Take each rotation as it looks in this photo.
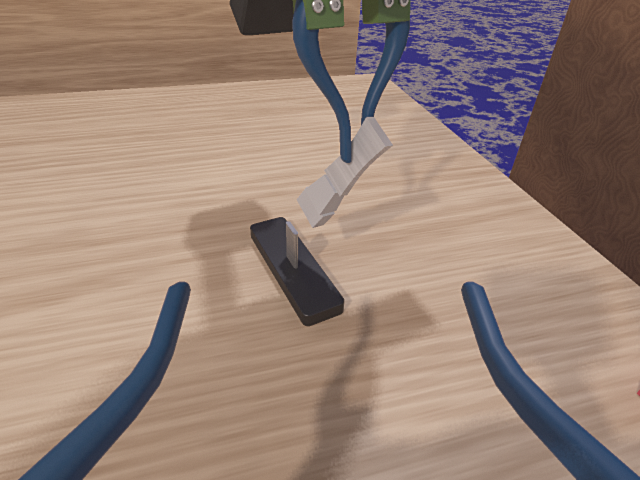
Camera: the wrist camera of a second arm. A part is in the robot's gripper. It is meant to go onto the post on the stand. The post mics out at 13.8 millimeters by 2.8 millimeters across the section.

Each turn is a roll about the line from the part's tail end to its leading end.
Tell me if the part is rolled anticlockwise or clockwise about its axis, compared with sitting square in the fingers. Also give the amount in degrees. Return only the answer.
Anticlockwise, 6 deg
